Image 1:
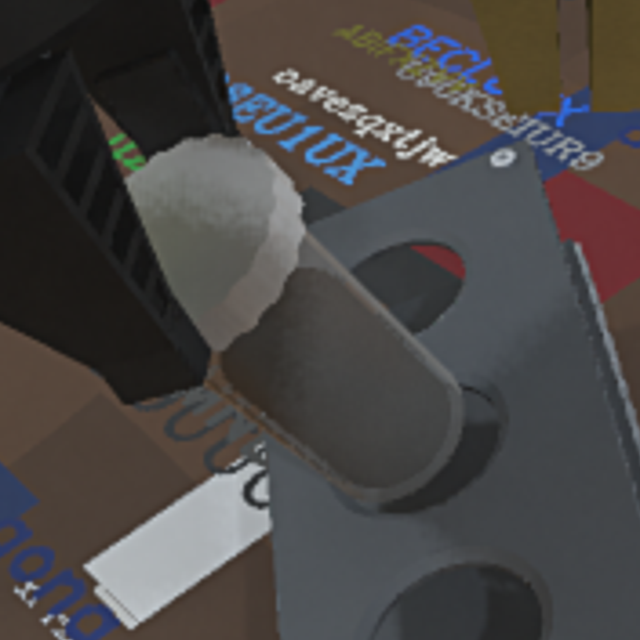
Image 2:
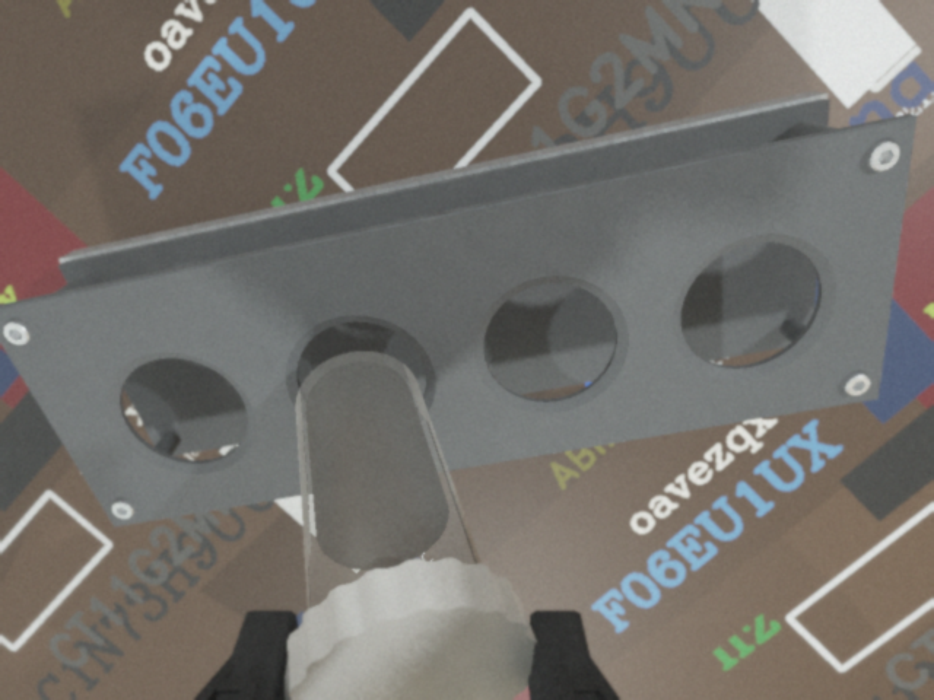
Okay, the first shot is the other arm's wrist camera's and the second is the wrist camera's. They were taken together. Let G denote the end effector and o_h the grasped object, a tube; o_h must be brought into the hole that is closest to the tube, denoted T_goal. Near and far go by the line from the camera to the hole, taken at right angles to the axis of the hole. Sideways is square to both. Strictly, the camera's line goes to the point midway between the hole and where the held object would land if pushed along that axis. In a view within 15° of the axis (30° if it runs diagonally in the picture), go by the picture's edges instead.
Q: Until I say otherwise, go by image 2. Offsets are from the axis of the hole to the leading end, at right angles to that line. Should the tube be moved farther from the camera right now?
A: No

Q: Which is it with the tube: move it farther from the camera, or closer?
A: Move it closer to the camera, 2 mm.

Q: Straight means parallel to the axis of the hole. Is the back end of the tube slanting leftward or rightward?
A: It slants rightward.

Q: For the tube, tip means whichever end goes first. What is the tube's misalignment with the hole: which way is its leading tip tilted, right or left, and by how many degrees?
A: Left, 15 degrees
